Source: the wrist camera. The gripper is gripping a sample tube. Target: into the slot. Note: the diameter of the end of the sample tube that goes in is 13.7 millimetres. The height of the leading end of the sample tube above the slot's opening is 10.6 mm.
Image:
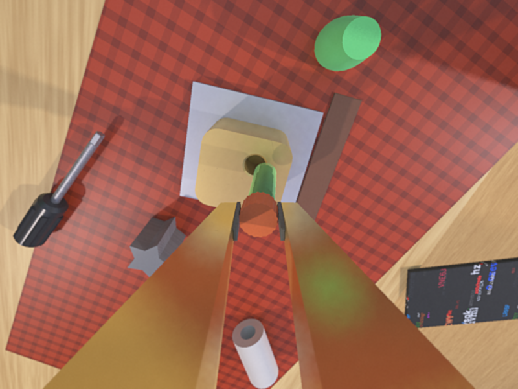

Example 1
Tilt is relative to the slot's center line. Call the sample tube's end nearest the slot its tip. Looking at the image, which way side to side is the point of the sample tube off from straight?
Right
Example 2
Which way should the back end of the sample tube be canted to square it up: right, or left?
It should be canted right.
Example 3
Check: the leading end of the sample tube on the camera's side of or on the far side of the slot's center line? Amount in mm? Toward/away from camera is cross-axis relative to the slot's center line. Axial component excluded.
Far side, 0.4 mm
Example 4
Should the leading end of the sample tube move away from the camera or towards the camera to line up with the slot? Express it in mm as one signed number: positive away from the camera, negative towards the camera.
-0.4
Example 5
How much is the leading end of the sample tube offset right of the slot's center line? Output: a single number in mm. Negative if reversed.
6.9
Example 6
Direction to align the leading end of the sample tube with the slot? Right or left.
Left
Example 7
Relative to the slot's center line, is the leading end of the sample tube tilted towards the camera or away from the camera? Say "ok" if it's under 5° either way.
ok
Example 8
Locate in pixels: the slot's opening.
[255, 165]
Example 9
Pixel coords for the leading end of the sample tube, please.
[265, 172]
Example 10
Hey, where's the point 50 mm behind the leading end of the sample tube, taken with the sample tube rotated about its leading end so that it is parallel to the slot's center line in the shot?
[264, 210]
